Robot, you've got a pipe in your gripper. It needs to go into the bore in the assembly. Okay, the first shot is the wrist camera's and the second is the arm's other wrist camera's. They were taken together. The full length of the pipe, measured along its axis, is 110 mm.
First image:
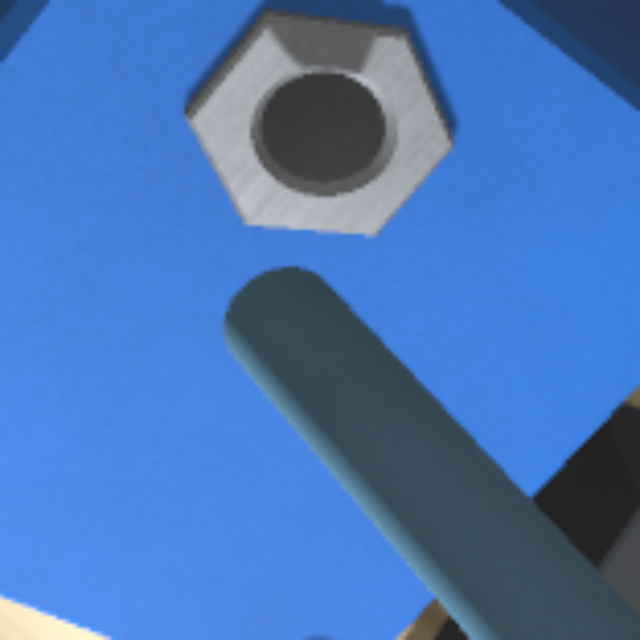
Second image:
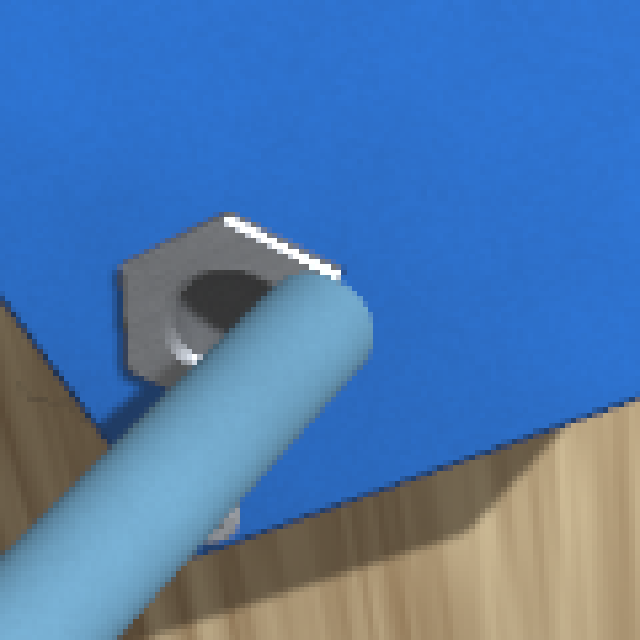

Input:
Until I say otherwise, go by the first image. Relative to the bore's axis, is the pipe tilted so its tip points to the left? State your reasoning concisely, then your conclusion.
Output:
Tip at [281, 319]
30 mm back along its center line: [464, 526]
If it were straight, that would be at [344, 562]
The difference has a component of 125.4 px to the right
At about 14.85 px/mm, that's 125.4 / 14.85 = 8.4 mm
Its tail end leans asin(8.4 / 30) = 16° that way, so its tip points to the left
Answer: yes

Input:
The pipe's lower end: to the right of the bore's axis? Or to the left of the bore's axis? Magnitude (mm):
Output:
left, 7.4 mm

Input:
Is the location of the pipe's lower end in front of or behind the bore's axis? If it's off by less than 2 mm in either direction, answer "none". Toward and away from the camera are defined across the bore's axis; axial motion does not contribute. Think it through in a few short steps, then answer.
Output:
The first image: tip at [281, 319], bore at [325, 133]
The second image: tip at [316, 326], bore at [228, 325]
Let g be the gap along the axis, d the offset away from the first image's camera, and s the offset to the right in the first image
s ≈ -7.4 mm
In the first image it looks 12.8 mm out along the axis: 0.49 g + 0.87 d + 0.04 s = 12.8
In the second image it looks -1.7 mm out along the axis: 0.55 g - 0.83 d + 0.09 s = -1.7
Solving: g = 11.3 mm, d = 8.7 mm
Answer: behind

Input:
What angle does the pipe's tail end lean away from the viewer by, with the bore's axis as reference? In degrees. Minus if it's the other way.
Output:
1
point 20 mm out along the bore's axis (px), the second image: [185, 459]
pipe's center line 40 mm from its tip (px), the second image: [63, 591]
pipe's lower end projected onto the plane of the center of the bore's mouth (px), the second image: [335, 254]
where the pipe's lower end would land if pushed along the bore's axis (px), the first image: [261, 245]
